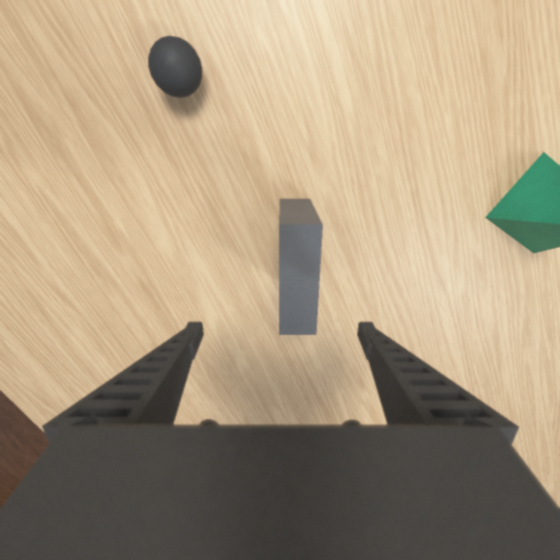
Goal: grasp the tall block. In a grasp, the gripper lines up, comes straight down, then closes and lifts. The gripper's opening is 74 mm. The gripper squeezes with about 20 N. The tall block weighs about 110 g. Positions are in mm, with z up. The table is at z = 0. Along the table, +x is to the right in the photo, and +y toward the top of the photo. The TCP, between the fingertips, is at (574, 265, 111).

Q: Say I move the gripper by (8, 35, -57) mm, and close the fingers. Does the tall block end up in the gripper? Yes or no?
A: Yes

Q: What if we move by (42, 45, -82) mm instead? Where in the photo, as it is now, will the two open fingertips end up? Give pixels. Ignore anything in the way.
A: (287, 202) and (399, 202)

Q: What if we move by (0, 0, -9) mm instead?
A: (207, 318) and (353, 318)
